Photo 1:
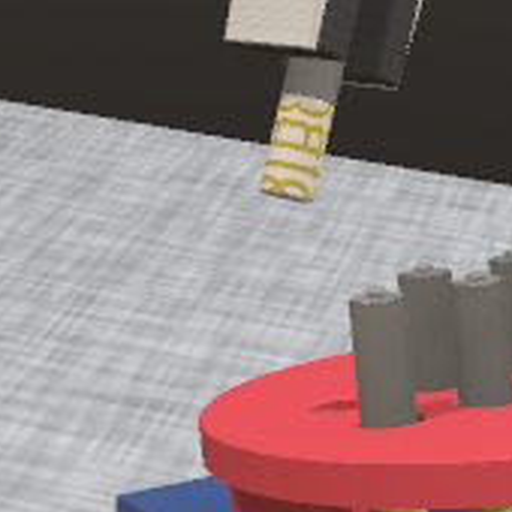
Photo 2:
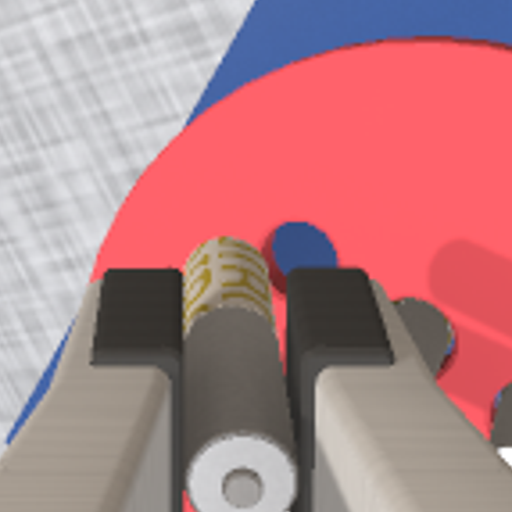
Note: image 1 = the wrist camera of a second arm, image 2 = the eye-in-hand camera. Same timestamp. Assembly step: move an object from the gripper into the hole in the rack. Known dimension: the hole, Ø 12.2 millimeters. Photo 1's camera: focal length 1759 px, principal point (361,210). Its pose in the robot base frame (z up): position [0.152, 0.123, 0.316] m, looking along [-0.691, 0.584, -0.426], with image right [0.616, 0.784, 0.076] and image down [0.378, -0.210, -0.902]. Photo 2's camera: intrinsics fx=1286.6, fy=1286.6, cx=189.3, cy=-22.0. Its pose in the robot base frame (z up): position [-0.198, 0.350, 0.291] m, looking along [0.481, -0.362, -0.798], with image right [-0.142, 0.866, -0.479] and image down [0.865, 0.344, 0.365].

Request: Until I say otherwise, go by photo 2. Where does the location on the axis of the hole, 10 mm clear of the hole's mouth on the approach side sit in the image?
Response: (280,279)

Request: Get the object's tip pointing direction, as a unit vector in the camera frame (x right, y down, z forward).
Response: [-0.01, -0.21, 0.98]

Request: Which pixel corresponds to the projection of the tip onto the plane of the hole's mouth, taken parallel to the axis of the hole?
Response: (302,206)

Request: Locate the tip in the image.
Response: (225,274)

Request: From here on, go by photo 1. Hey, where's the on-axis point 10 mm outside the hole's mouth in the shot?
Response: (335,351)

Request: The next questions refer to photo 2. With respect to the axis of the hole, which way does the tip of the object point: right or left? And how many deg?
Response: left, 19°

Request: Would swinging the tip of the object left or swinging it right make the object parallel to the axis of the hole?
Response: right

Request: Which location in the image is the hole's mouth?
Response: (297,261)

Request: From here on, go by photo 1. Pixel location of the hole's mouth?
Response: (340,403)

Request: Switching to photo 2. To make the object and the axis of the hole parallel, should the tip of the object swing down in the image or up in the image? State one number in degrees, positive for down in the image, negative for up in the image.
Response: 9

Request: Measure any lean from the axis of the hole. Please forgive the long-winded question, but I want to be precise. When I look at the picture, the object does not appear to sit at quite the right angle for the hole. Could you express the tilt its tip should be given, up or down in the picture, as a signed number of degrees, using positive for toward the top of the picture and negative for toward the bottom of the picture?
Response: -9°

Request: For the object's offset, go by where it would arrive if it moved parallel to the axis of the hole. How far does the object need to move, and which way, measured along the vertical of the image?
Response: 9 mm toward the bottom

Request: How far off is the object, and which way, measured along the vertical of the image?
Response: 9 mm toward the top

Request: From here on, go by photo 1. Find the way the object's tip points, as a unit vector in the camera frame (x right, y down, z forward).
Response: [-0.22, 0.97, -0.09]

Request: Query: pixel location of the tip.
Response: (285,197)

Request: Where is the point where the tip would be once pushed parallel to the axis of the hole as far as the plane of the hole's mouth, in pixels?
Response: (305,400)

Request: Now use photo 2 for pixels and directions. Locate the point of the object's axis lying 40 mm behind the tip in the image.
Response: (240,458)

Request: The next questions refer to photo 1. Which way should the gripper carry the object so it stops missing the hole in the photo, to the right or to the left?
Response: It should carry it to the right.

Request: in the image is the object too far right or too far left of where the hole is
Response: too far left
